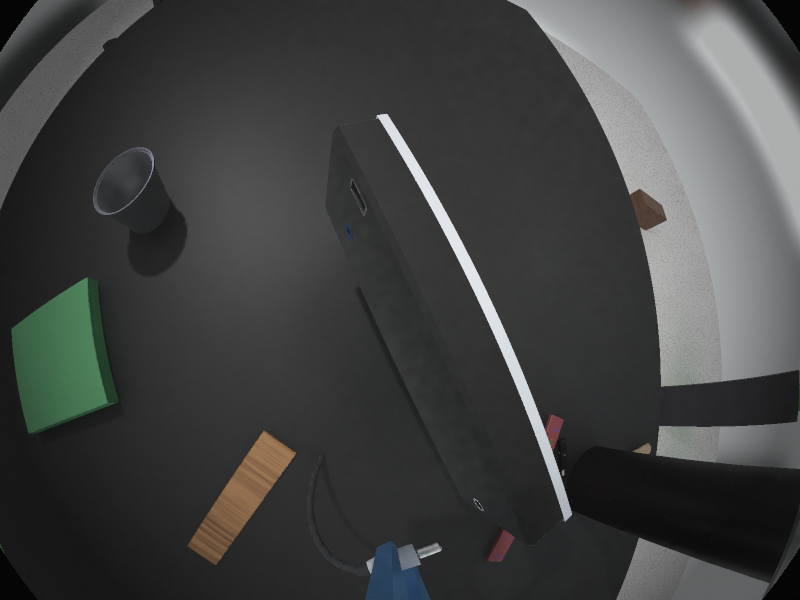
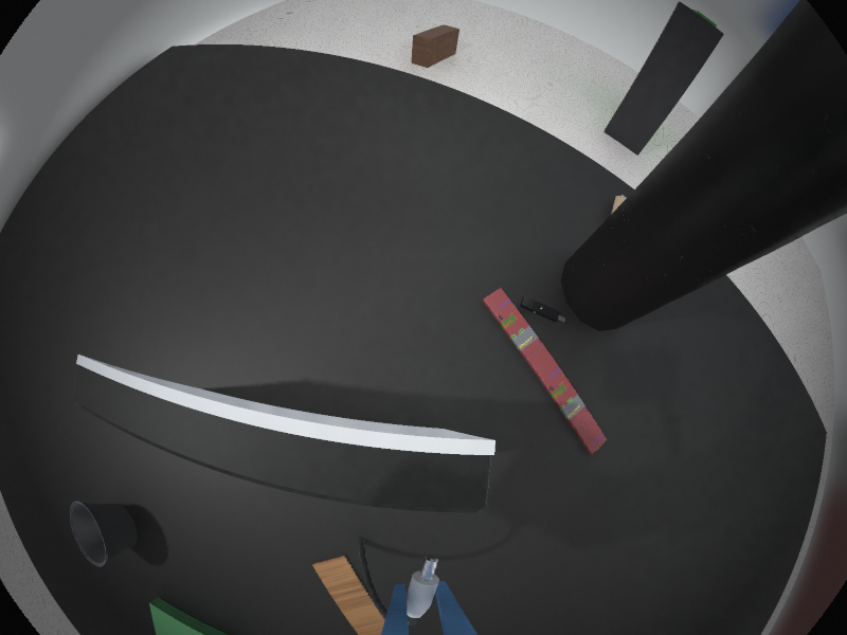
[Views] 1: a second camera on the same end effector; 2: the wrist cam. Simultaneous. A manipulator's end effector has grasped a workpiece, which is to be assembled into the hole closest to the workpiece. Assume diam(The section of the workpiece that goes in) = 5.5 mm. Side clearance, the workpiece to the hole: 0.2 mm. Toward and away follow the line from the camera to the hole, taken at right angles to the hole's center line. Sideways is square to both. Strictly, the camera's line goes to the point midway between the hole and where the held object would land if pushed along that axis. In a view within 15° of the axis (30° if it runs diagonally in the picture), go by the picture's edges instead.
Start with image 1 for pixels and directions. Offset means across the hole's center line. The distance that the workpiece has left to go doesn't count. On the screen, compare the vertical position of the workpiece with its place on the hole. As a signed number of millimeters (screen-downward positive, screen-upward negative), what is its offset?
+6.8 mm
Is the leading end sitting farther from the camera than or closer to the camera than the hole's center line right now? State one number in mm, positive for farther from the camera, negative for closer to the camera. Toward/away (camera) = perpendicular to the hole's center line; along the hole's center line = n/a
-11.6
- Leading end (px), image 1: (440, 545)
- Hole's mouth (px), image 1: (478, 504)
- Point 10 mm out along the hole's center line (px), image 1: (461, 515)
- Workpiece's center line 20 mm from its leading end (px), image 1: (396, 560)
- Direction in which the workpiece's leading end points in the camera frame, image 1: [0.94, -0.26, 0.22]
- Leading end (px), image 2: (432, 556)
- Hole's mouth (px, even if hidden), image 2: (440, 487)
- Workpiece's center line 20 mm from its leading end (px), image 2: (420, 593)
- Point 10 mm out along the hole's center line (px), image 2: (438, 509)
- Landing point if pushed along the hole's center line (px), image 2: (439, 494)
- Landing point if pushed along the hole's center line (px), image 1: (491, 511)
